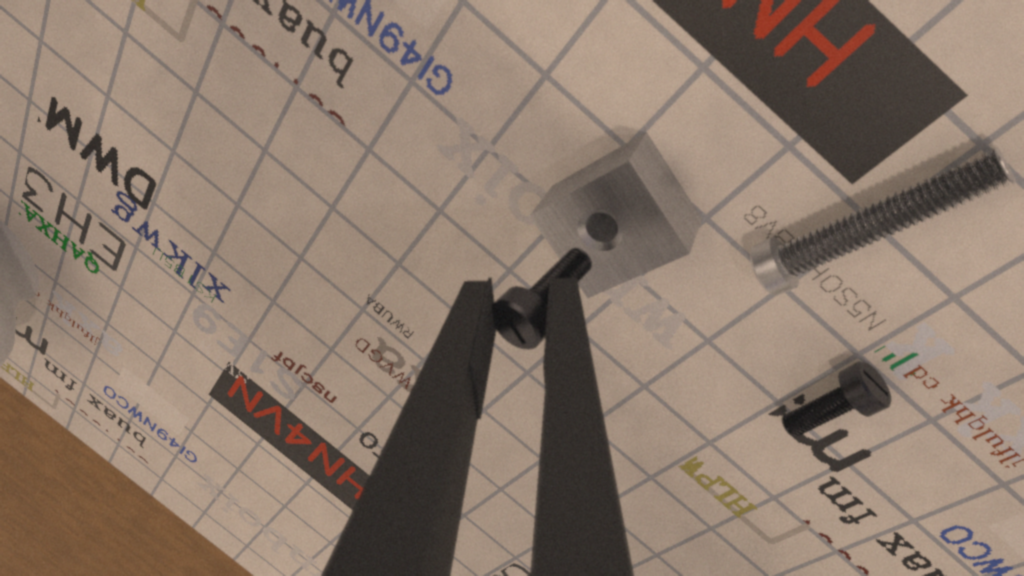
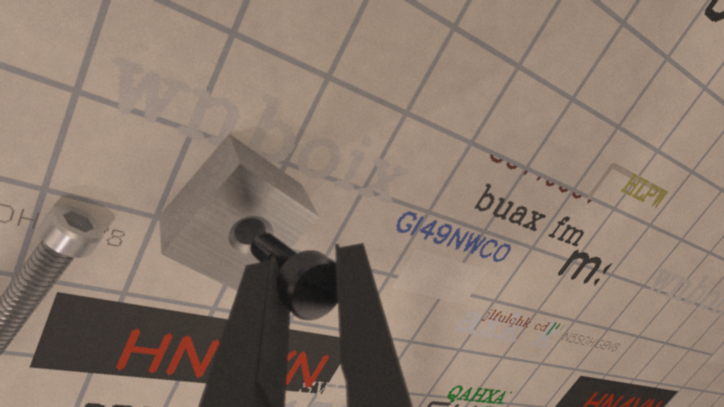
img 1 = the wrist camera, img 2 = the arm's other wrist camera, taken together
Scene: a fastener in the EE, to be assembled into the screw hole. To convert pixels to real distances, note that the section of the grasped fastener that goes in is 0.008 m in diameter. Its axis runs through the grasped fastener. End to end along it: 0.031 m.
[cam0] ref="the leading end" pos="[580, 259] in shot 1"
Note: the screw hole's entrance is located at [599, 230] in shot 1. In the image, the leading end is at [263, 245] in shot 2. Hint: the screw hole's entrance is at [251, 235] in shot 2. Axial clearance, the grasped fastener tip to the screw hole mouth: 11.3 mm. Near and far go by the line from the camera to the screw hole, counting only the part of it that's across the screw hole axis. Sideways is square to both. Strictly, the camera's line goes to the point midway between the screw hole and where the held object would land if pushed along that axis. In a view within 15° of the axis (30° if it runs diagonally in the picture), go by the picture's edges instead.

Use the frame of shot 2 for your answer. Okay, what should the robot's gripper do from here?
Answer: Tilt the fastener's tail end 15.8° to the left and 8.0° away from the viewer, pivoting on its leading end. Move the fastener 2 mm to the left and 3 mm away from the viewer. Then slide it straight in.
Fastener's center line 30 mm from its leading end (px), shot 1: [514, 325]
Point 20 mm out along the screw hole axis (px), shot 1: [579, 266]
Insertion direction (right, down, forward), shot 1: [0.36, -0.52, 0.78]
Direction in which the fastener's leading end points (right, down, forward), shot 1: [0.59, -0.56, 0.58]
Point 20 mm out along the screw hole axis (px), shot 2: [264, 276]
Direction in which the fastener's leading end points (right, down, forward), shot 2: [-0.56, -0.28, 0.78]
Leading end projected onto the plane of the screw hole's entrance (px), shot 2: [255, 223]
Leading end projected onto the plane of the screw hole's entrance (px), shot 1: [591, 239]
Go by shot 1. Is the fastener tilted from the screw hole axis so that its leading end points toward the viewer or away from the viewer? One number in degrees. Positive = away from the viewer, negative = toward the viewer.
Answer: -14.0
